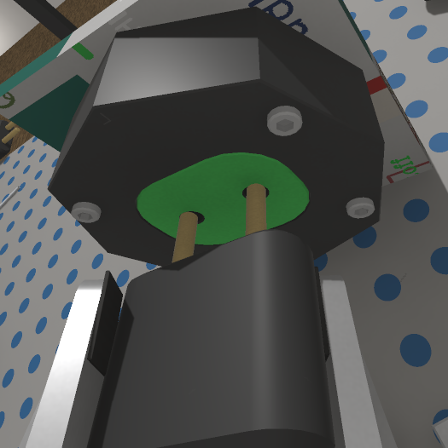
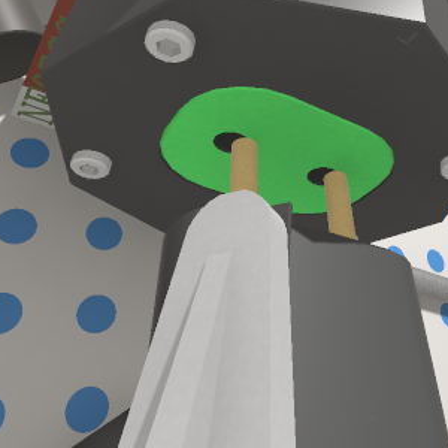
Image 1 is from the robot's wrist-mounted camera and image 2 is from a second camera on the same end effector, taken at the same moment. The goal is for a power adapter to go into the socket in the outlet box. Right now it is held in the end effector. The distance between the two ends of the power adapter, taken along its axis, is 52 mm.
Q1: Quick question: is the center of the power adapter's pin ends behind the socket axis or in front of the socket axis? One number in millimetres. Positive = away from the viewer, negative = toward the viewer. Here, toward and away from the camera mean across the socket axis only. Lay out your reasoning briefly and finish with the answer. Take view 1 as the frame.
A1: View 1: leading end at (221, 202), socket at (222, 206)
View 2: leading end at (291, 160), socket at (279, 160)
Let g be the gap along the axis, d the offset away from view 1's camera, and s the offset to the right in view 1
s ≈ -0.3 mm
In view 1 it looks -0.7 mm out along the axis: 0.84 g + 0.55 d = -0.7
In view 2 it looks 2.2 mm across the axis (right is positive): -0.9 d + 0.43 s = 2.2
Solving: g = 0.9 mm, d = -2.6 mm
Answer: -2.6
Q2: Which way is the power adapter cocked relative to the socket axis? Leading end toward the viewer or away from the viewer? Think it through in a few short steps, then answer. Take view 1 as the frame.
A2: Leading end at (221, 202)
30 mm back along its center line: (211, 327)
If it were straight, that would be at (217, 336)
The difference has a component of 7.1 px toward the viewer
At about 1.78 px/mm, that's 7.1 / 1.78 = 4.0 mm
Its back end leans asin(4.0 / 30) = 8° that way, so its leading end points away from the viewer
Answer: away
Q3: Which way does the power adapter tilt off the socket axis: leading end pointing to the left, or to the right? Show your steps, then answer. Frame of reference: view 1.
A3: Leading end at (221, 202)
30 mm back along its center line: (211, 327)
If it were straight, that would be at (217, 336)
The difference has a component of 6.6 px to the left
At about 5.4 px/mm, that's 6.6 / 5.4 = 1.2 mm
Its back end leans asin(1.2 / 30) = 2° that way, so its leading end points to the right
Answer: right
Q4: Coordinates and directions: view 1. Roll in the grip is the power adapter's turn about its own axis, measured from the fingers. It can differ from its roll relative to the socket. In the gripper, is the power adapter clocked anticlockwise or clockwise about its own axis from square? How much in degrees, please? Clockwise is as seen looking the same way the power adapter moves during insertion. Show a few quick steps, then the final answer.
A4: Across its leading end, its midline runs from (182, 219) to (264, 185)
Square in the fingers, that would run from (172, 202) to (270, 203)
So it's rolled about 32° anticlockwise
Answer: 32 degrees anticlockwise
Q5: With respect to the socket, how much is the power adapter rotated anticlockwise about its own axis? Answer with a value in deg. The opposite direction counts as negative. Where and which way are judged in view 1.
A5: -2
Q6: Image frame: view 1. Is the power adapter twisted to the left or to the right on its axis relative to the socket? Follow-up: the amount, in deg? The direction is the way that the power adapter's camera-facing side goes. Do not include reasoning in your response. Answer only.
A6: 2 degrees right
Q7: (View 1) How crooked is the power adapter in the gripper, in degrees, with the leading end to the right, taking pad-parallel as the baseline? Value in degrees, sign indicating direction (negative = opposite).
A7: 2
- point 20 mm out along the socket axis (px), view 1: (220, 286)
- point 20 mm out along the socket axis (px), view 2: (270, 266)
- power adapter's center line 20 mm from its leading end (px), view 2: (298, 262)
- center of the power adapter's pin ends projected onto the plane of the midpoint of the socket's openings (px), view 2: (292, 157)
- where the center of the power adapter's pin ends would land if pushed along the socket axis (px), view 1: (221, 200)
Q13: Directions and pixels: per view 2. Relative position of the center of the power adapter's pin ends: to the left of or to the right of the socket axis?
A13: right
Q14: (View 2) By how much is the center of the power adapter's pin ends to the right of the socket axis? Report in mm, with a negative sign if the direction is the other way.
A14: 2.2
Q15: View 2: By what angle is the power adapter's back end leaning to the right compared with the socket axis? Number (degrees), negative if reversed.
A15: 6
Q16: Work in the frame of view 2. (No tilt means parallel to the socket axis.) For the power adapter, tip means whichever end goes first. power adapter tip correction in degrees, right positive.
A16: 6
